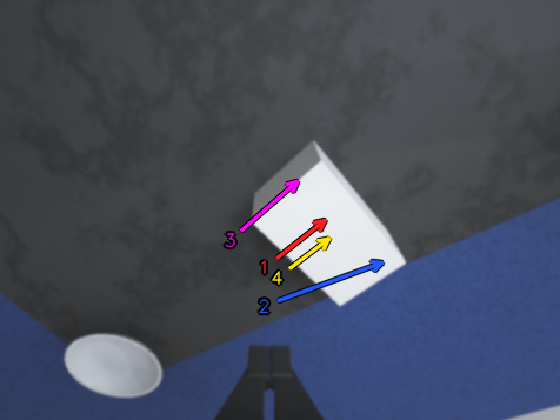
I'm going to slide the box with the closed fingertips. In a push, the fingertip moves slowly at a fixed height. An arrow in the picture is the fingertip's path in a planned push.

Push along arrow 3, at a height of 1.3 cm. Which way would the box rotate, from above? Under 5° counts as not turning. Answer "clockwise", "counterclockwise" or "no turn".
clockwise
